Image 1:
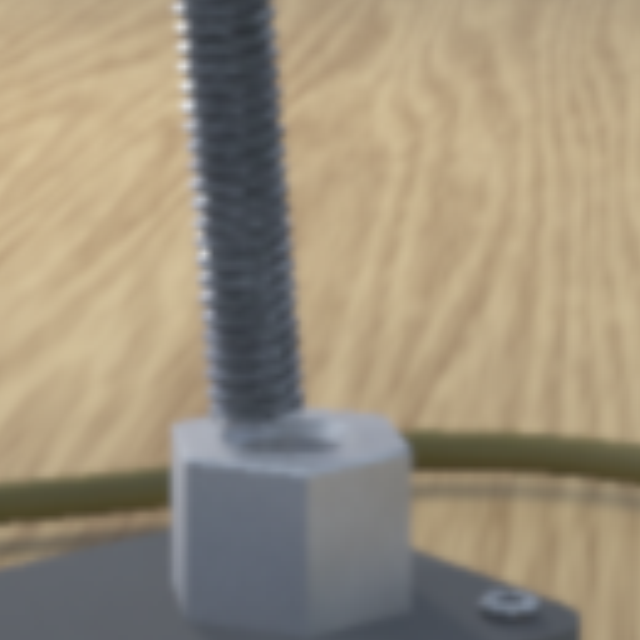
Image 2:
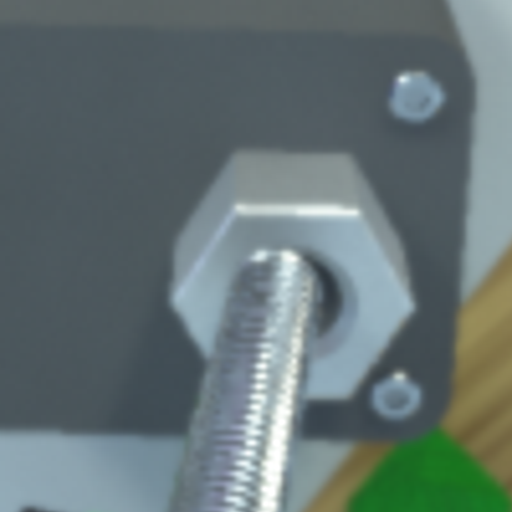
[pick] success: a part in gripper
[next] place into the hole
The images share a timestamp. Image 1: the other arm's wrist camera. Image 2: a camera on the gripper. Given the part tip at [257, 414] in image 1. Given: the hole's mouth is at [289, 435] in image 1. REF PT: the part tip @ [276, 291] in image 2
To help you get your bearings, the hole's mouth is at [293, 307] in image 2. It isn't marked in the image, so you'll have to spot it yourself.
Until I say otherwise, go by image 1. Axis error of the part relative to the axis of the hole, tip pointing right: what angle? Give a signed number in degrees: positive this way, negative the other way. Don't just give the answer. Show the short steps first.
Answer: Tip at [257, 414]
30 mm back along its center line: [229, 48]
If it were straight, that would be at [256, 40]
The difference has a component of 27.0 px left
At about 12.95 px/mm, that's 27.0 / 12.95 = 2.1 mm
Its tail end leans asin(2.1 / 30) = 4° that way, so its tip points right
=> 4
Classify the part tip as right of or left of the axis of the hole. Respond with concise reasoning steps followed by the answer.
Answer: Tip at [257, 414], hole at [289, 435]
Gap along the axis ≈ 1.5 mm
Pushed straight in, it lands at [257, 432]
Its miss has a component of 31.8 px left
Scale that way ≈ 12.56 px/mm
Offset = 31.8 / 12.56 = 2.5 mm
=> Left
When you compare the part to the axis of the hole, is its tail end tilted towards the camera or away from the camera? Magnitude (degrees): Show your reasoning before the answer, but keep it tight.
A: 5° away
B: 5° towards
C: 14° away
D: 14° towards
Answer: If it were straight, the part would be seen about 75° from end-on
It's seen about 70° from end-on
Its tail end leans 75 - 70 = 5° towards the camera, so its tip points away from the camera
=> B
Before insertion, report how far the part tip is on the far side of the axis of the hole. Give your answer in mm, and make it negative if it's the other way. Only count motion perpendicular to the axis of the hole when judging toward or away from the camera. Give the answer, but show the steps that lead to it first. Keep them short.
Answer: Image 1: tip at [257, 414], hole at [289, 435]
Image 2: tip at [276, 291], hole at [293, 307]
Let g be the gap along the axis, d the offset away from image 1's camera, and s the offset to the right in image 1
s ≈ -2.5 mm
In image 1 it looks 1.7 mm out along the axis: 0.96 g + 0.26 d = 1.7
In image 2 it looks -1.4 mm out along the axis: 0.42 g - 0.67 d + 0.61 s = -1.4
Solving: g = 1.6 mm, d = 0.8 mm
=> 0.8
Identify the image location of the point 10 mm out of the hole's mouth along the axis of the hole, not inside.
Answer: [289, 312]
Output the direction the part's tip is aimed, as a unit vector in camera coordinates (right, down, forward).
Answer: [0.07, 0.95, 0.29]
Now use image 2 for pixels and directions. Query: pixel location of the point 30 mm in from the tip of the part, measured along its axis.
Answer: [234, 478]
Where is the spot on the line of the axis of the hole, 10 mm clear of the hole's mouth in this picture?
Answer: [295, 359]
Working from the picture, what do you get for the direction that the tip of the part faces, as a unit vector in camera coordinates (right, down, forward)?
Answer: [0.15, -0.39, 0.91]
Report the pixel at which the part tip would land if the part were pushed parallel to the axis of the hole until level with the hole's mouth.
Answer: [275, 283]
